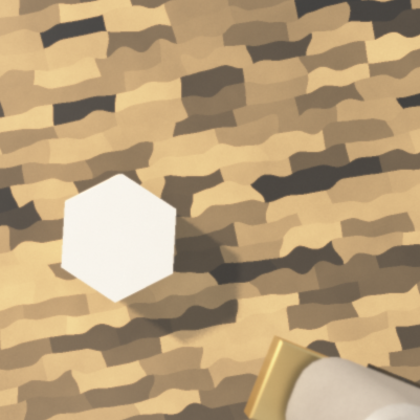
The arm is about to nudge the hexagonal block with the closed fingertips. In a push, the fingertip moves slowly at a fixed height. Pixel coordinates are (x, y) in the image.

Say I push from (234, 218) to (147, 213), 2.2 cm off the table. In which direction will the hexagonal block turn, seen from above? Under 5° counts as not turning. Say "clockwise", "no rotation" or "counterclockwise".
counterclockwise
